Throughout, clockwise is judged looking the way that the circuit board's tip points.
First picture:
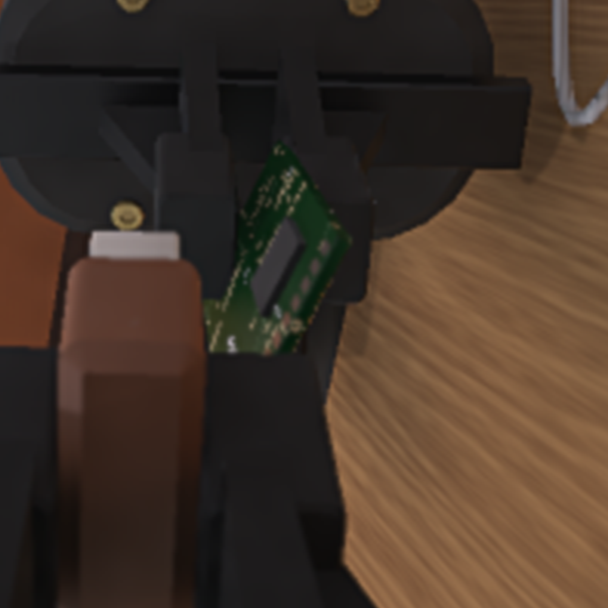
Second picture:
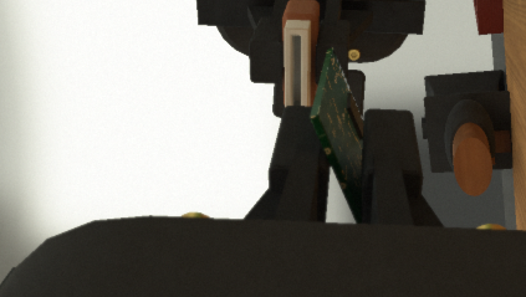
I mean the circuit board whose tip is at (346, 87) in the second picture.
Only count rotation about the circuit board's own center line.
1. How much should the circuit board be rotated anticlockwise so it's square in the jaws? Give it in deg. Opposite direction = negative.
-24
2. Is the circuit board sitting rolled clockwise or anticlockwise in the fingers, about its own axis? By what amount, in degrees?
24° anticlockwise
